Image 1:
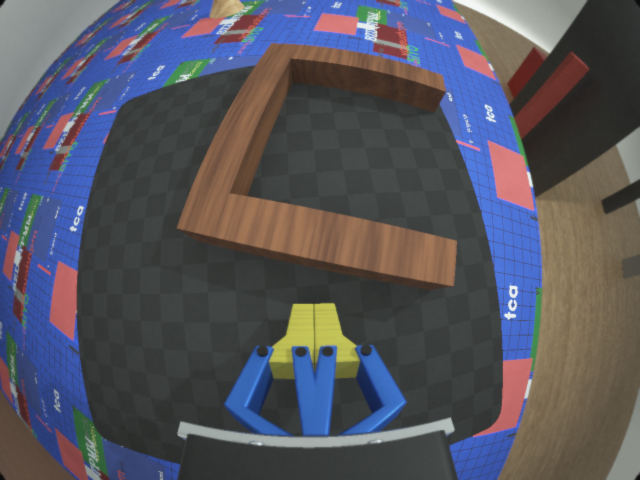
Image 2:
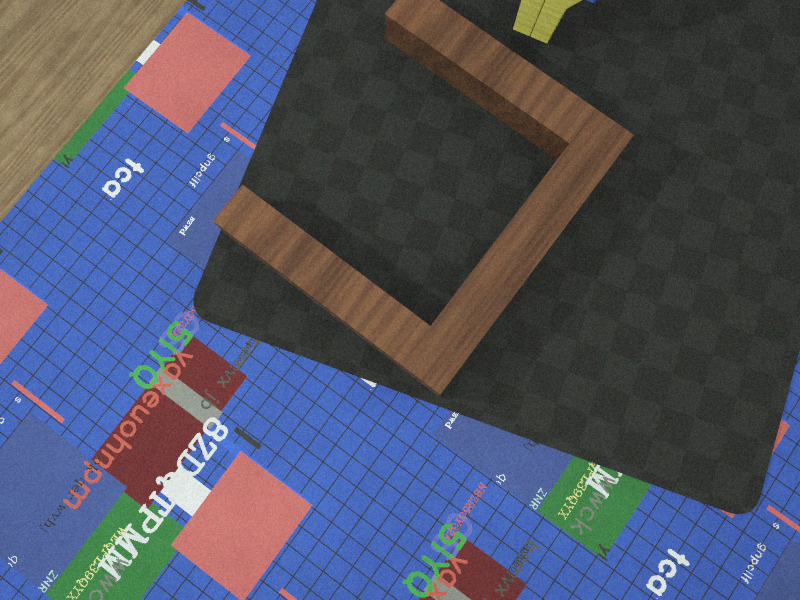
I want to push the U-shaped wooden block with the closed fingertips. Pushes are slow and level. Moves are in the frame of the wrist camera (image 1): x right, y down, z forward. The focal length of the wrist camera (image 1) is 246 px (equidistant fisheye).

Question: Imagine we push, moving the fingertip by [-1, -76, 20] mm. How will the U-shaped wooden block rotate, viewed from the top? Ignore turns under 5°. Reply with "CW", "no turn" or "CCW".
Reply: no turn
